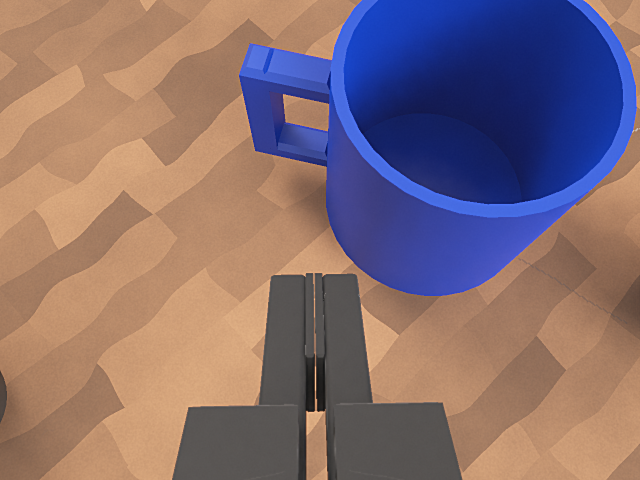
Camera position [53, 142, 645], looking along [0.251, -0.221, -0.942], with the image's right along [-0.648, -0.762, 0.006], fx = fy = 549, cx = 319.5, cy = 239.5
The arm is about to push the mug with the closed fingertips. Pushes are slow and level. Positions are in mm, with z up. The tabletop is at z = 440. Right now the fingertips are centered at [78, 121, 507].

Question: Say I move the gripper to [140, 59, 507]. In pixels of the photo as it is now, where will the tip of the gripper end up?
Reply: [339, 22]

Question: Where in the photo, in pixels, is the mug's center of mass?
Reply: [427, 155]

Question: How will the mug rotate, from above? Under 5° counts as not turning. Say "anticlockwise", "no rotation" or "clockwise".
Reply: clockwise

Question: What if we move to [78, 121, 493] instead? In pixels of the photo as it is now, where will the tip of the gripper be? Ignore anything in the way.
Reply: [314, 311]

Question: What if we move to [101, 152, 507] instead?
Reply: [165, 309]

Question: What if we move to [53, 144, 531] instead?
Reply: [312, 442]
